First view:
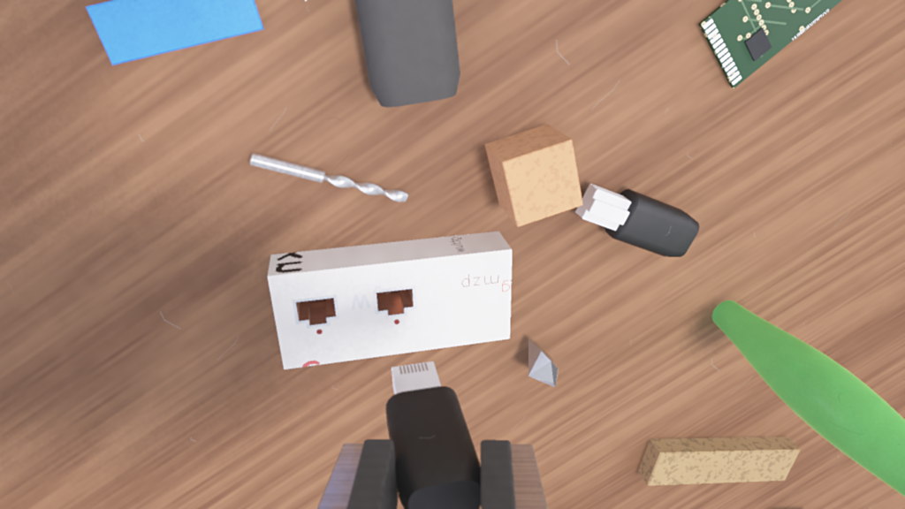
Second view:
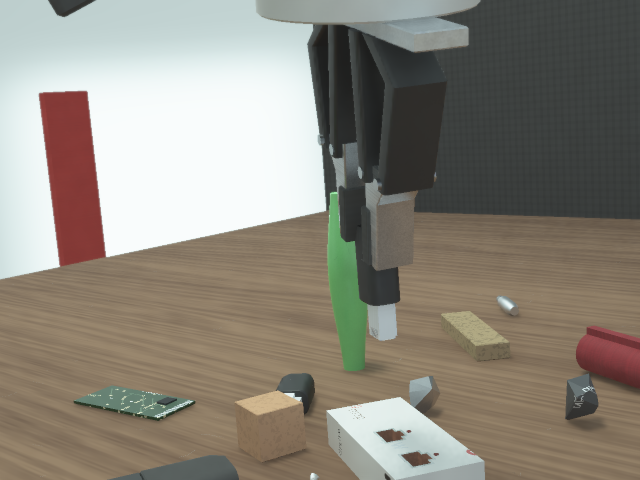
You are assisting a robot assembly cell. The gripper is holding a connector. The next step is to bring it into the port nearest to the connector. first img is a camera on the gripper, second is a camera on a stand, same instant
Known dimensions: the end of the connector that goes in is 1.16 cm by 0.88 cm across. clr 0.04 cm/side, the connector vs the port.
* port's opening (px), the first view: [395, 299]
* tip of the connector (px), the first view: [413, 373]
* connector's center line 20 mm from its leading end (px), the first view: [424, 421]
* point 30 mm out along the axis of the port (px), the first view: [407, 349]
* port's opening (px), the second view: [389, 435]
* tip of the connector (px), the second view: [382, 336]
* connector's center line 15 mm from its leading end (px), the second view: [379, 300]
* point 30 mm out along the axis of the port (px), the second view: [385, 365]
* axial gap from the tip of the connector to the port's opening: 42.3 mm
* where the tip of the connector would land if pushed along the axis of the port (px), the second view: [388, 435]
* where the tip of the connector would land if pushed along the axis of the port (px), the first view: [395, 298]
